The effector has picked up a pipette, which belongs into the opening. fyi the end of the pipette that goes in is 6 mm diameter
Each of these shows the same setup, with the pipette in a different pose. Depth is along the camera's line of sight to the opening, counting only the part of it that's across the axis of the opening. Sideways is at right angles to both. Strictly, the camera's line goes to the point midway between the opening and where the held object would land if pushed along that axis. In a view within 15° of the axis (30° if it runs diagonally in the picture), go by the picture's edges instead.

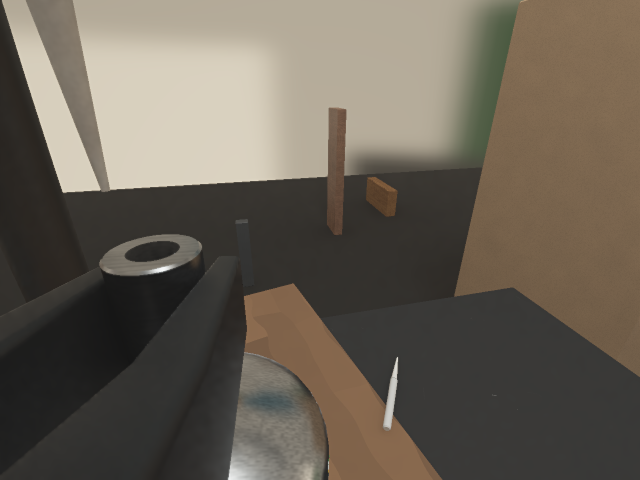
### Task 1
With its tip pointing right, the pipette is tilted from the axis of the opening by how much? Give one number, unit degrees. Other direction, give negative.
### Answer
1.7

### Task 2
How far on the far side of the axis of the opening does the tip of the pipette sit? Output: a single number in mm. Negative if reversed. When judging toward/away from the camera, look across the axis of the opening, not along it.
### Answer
5.5
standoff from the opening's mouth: 9.1 mm

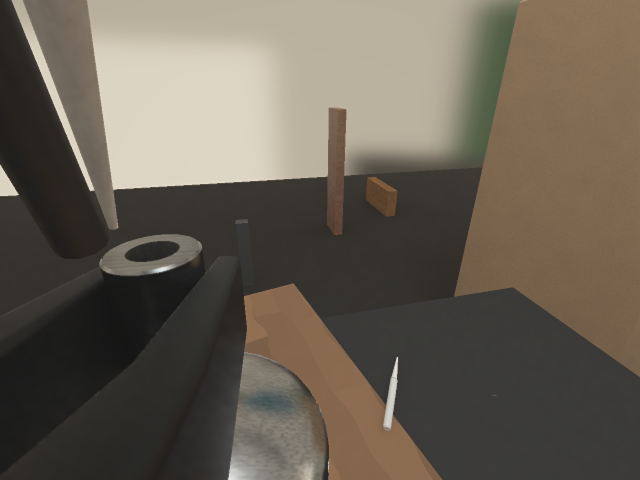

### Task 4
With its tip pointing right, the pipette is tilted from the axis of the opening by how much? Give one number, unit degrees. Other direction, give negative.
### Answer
-0.9

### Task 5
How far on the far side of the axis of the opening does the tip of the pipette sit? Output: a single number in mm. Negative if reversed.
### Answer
-0.4
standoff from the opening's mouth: 5.0 mm

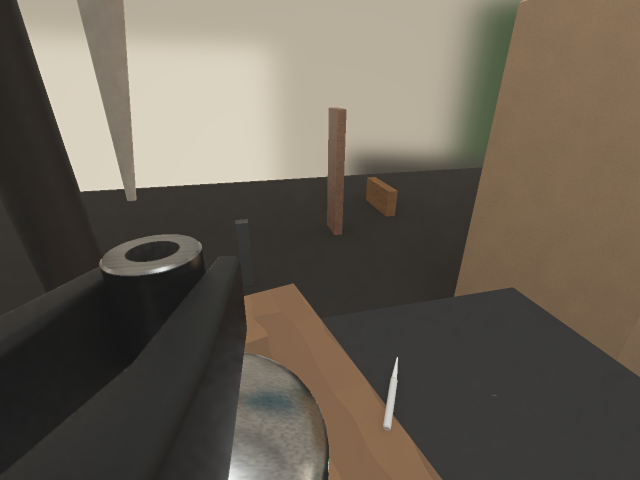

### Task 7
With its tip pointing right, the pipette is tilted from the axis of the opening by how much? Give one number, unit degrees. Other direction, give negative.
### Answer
-3.5

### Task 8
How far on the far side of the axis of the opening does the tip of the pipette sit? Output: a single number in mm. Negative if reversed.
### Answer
-0.1
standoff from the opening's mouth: 8.6 mm

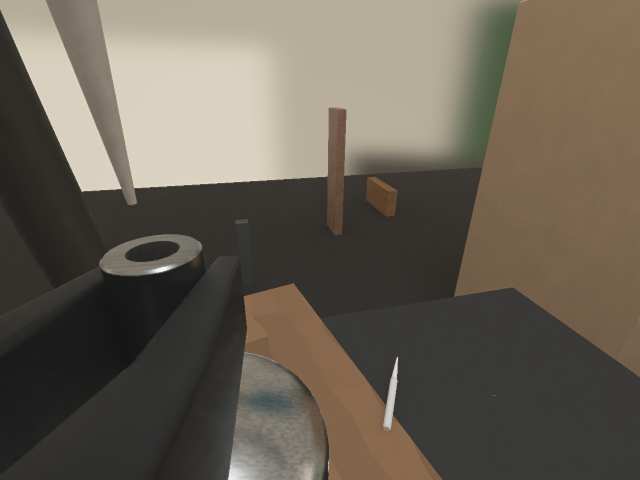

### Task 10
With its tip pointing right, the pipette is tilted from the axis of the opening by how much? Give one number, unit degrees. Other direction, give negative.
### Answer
3.0

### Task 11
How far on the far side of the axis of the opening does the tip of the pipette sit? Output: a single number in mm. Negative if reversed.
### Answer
-1.5
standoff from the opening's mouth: 8.5 mm

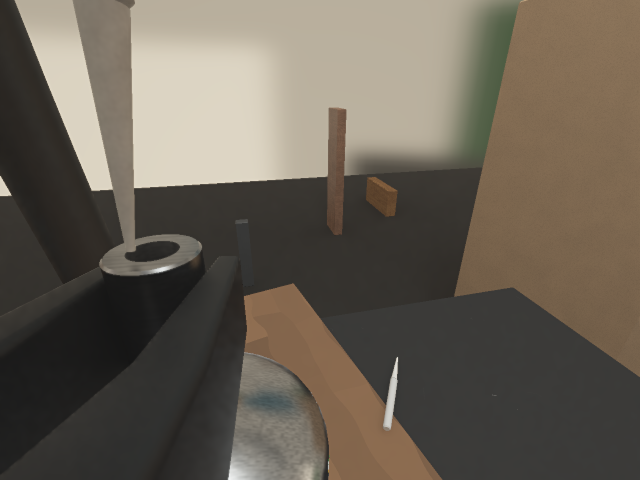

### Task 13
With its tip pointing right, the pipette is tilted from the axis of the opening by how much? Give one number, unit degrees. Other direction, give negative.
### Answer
-6.0

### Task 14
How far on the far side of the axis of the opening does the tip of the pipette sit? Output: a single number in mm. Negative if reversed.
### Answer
-2.1
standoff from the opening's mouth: 1.5 mm

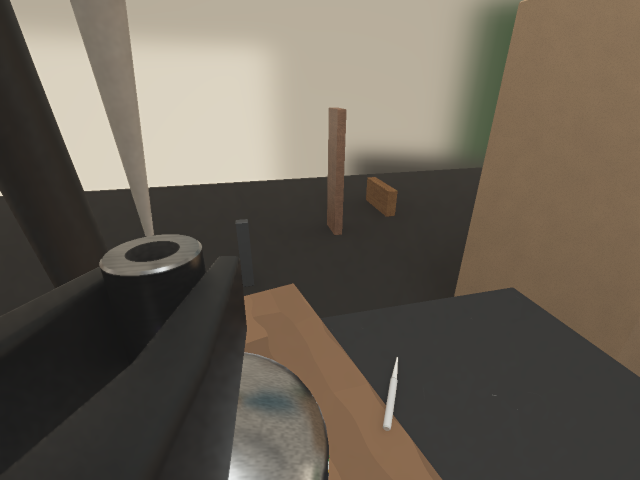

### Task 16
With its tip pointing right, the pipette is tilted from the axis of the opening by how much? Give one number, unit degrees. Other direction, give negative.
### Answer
0.0

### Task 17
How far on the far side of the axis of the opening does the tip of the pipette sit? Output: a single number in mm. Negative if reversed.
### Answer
0.0
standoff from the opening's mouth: 2.7 mm

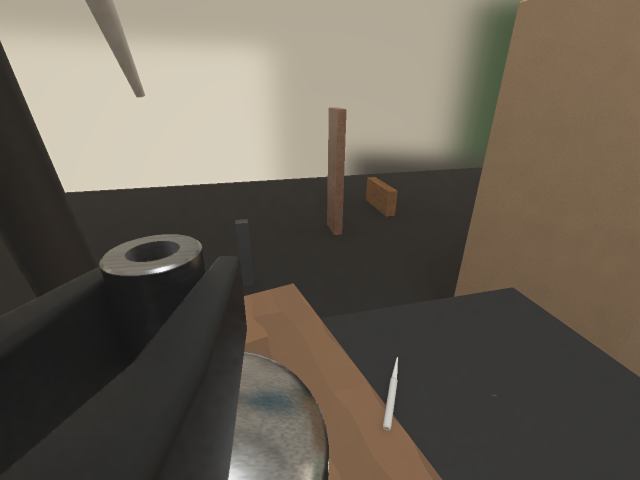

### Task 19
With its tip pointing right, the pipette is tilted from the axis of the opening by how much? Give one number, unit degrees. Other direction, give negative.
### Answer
12.9

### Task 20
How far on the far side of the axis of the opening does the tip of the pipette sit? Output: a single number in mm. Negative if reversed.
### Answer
1.3
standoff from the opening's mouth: 22.7 mm

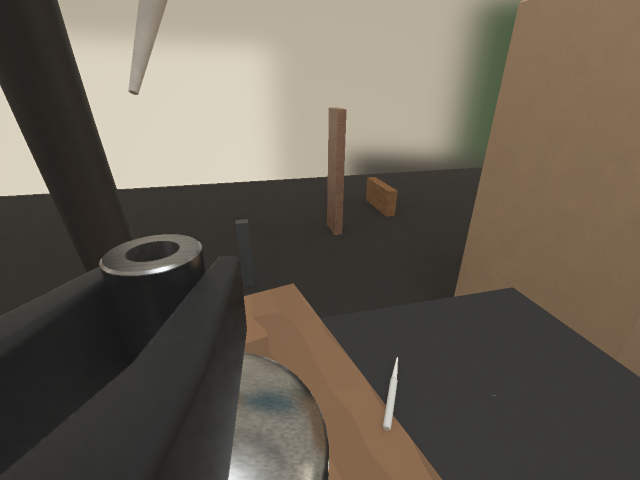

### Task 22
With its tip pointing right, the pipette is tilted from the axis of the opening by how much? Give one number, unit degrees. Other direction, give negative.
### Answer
-20.5

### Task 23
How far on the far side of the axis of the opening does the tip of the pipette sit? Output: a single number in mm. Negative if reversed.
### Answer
0.2
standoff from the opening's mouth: 23.1 mm
